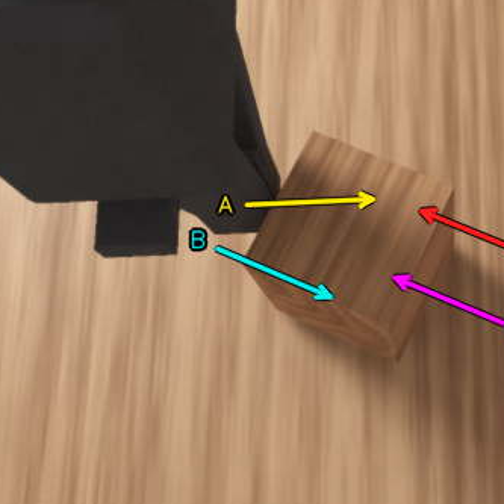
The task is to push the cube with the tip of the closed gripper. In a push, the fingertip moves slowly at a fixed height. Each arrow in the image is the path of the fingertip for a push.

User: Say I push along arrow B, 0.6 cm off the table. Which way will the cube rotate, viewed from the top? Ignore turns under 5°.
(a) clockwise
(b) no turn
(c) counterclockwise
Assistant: c
